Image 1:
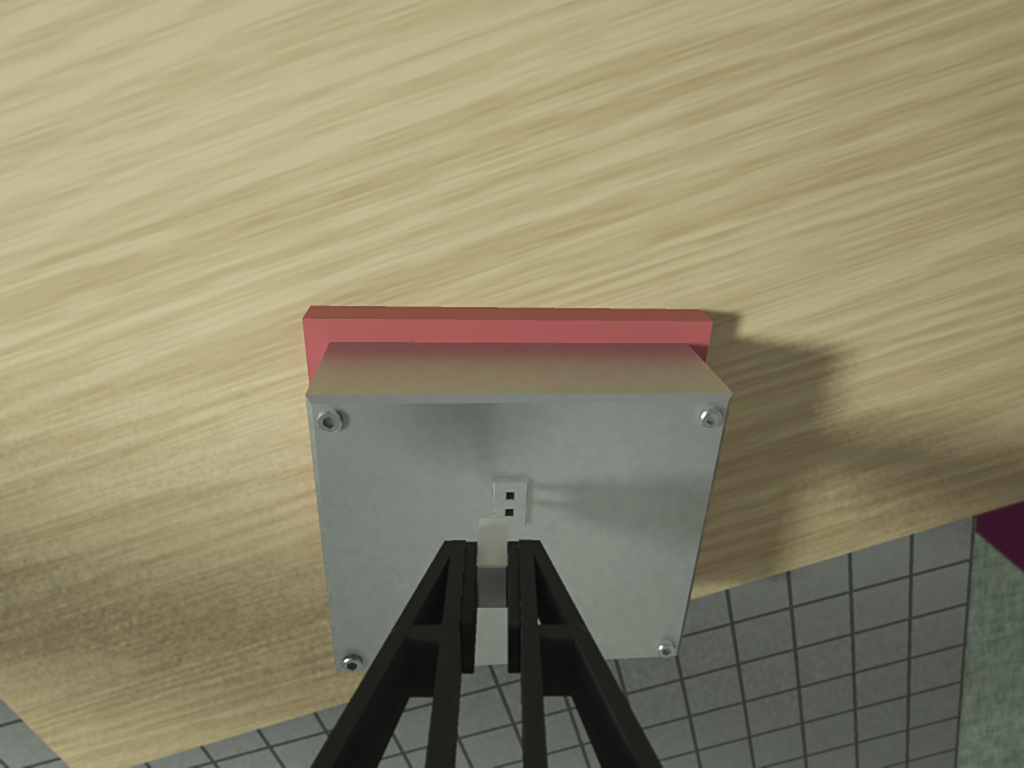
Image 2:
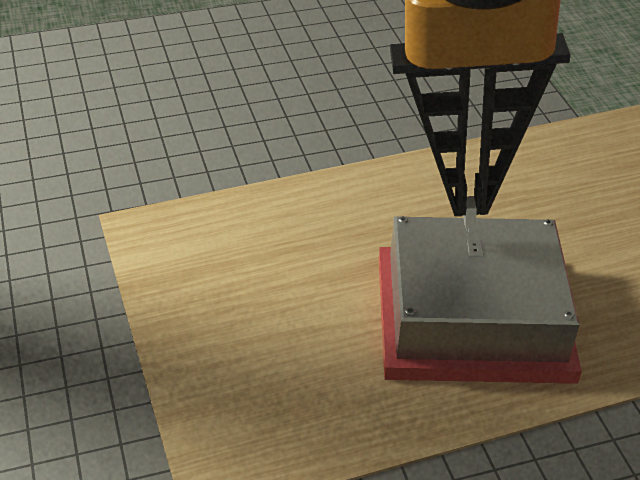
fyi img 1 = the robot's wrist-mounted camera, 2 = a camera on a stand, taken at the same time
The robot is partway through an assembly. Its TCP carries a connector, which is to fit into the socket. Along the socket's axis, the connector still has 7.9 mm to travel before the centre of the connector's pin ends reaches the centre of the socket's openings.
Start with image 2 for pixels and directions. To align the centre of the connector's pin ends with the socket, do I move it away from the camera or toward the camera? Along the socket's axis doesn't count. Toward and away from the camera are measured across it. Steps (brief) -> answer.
Image 2: tip at (468, 233), socket at (475, 247)
Image 1: tip at (493, 512), socket at (510, 504)
Let g be the gap along the axis, d the offset away from image 2's camera, and s the offset to the right in image 2
s ≈ -5.4 mm
In image 2 it looks 7.5 mm out along the axis: 0.73 g + 0.68 d = 7.5
In image 1 it looks 1.1 mm out along the axis: 0.59 g - 0.75 d + 0.29 s = 1.1
Solving: g = 7.8 mm, d = 2.6 mm
Answer: toward
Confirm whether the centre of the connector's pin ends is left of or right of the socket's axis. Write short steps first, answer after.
Tip at (468, 233), socket at (475, 247)
Gap along the axis ≈ 7.9 mm
Pushed straight in, it lands at (466, 242)
Its miss has a component of 9.0 px left
Scale that way ≈ 1.65 px/mm
Offset = 9.0 / 1.65 = 5.5 mm
Answer: left
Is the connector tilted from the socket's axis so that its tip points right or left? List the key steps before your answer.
Tip at (468, 233)
20 mm back along its center line: (469, 208)
If it were straight, that would be at (472, 208)
The difference has a component of 2.7 px left
At about 1.7 px/mm, that's 2.7 / 1.7 = 1.6 mm
Its rear end leans asin(1.6 / 20) = 5° that way, so its tip points right
Answer: right
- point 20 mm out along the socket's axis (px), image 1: (518, 558)
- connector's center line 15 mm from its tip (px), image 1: (492, 554)
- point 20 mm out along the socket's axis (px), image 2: (479, 222)
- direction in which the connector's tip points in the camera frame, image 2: [0.06, 0.72, 0.69]
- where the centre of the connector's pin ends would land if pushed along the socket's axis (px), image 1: (491, 493)
